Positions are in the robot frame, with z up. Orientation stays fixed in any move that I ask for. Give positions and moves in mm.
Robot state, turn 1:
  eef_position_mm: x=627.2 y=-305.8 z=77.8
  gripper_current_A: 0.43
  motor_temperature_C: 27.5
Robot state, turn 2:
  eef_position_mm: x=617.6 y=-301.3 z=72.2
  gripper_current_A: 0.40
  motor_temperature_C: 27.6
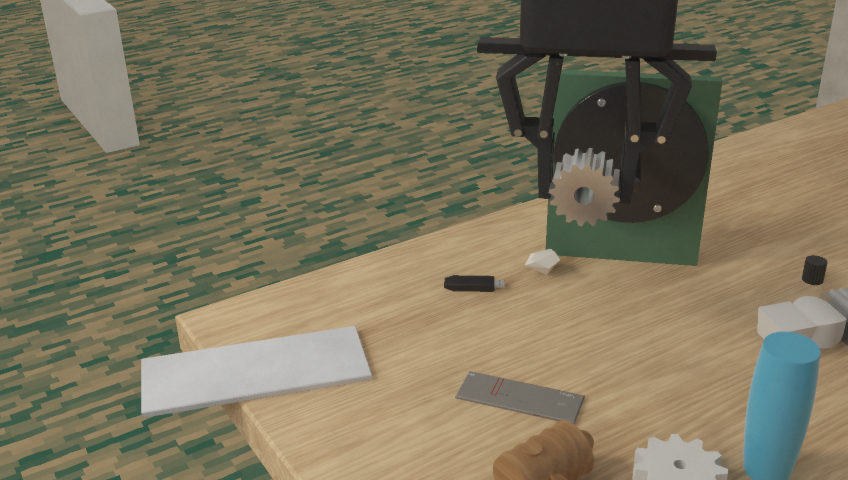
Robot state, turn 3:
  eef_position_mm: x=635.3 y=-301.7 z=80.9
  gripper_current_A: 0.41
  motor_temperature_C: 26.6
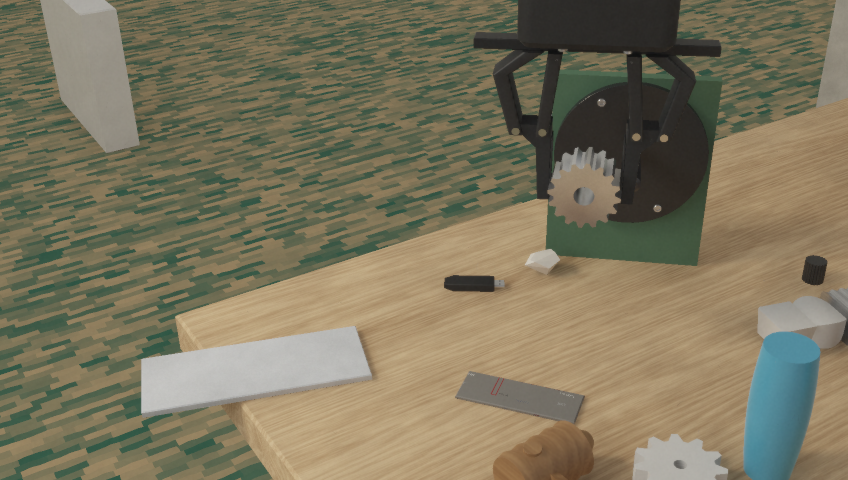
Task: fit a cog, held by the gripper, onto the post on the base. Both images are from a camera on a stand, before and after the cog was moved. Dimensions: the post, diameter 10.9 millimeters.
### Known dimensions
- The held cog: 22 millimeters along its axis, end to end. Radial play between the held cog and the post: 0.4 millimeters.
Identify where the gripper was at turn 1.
x=627.2 y=-305.8 z=77.8
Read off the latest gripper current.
0.41 A
